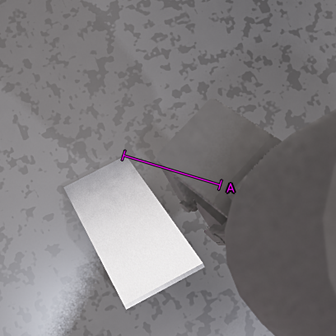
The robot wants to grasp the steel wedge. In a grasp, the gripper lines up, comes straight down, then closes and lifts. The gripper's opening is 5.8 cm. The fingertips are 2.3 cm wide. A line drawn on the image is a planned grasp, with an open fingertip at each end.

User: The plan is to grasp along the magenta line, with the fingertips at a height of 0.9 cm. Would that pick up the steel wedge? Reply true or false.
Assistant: false
